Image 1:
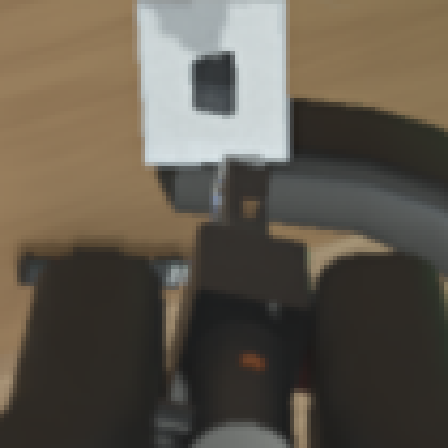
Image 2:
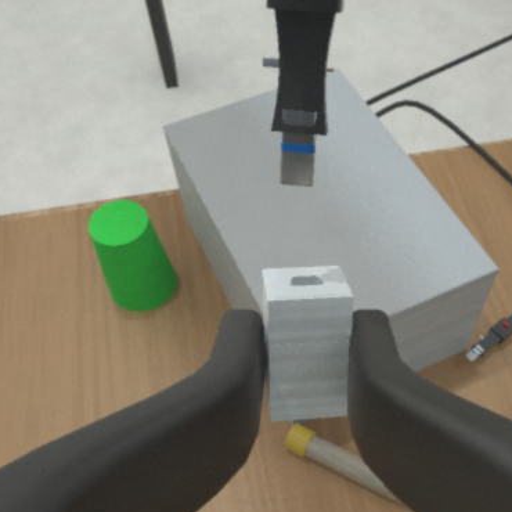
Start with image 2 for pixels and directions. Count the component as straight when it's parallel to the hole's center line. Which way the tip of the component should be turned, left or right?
It should be turned to the right.
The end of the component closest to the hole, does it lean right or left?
It leans left.
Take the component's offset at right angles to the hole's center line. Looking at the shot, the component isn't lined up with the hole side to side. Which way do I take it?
Right
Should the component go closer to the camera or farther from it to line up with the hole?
Farther
